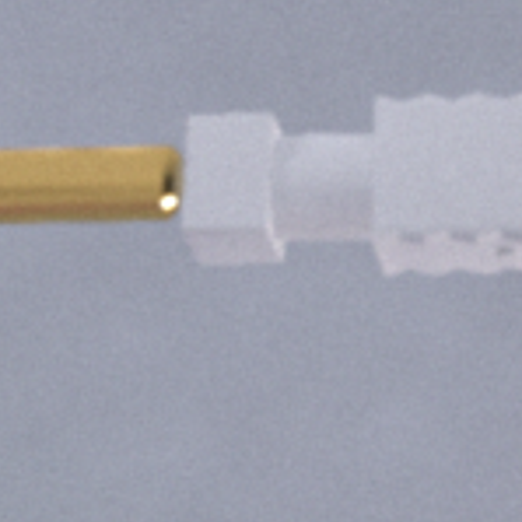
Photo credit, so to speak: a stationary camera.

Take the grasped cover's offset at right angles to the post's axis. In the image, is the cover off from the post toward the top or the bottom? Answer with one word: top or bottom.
bottom
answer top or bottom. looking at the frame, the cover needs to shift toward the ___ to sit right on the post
top
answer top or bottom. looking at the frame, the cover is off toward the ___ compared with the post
bottom
